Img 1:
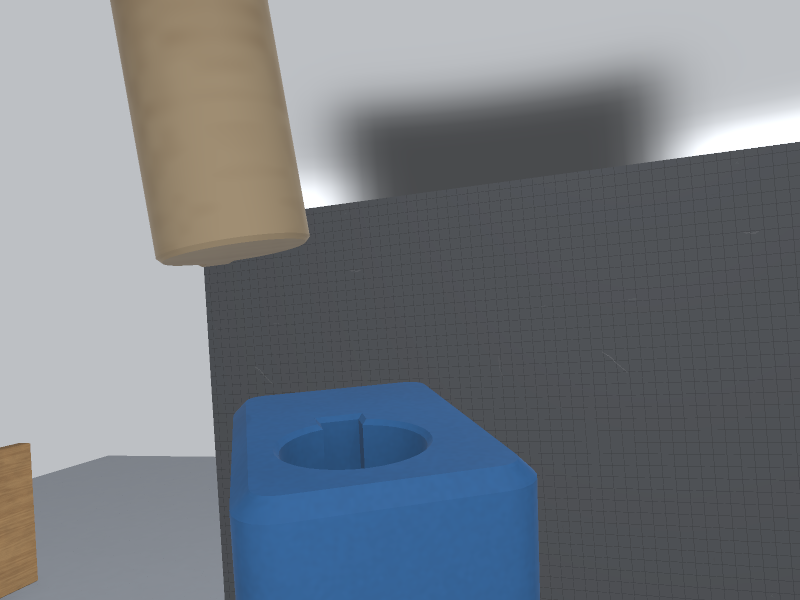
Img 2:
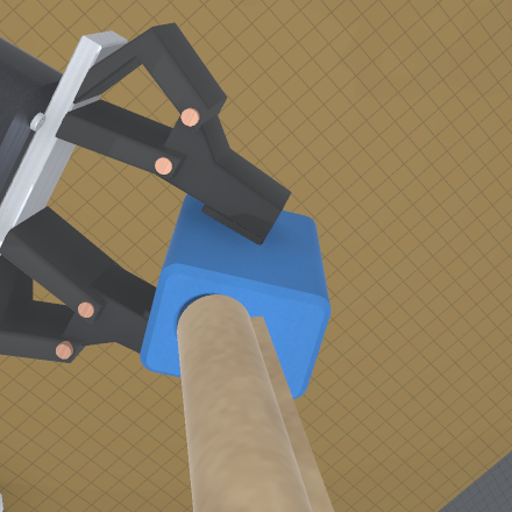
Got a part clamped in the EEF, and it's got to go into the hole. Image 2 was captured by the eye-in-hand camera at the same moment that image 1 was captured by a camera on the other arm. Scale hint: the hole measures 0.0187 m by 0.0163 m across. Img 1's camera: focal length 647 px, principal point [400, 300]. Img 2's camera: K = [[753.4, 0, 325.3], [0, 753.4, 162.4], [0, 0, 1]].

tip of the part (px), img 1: [235, 252]
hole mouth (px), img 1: [353, 441]
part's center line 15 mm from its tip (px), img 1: [210, 108]
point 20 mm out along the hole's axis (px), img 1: [343, 259]
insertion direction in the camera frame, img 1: [0.04, 0.99, 0.10]
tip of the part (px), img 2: [214, 328]
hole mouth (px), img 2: [210, 325]
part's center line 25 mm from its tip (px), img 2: [226, 387]
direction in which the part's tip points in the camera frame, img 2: [-0.23, -0.21, 0.95]
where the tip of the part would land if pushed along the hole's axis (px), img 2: [220, 284]
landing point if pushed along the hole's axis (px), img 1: [249, 454]

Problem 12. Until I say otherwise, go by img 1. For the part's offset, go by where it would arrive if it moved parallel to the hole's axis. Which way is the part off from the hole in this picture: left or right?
left

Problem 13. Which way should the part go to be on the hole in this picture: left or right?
right

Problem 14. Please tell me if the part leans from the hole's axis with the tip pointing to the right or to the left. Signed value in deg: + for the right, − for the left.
6.6

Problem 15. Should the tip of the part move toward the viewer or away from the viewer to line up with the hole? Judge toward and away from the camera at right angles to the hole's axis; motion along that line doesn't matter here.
away

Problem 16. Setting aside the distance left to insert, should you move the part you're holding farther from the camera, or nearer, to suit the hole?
Farther

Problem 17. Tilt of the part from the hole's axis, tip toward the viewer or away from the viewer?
toward

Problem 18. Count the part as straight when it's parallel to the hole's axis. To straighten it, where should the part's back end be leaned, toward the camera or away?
It should be leaned toward the camera.

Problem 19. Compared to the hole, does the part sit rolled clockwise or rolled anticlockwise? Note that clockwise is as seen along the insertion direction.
anticlockwise

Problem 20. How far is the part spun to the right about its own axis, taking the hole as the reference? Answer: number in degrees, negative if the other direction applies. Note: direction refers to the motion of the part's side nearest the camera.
15.2
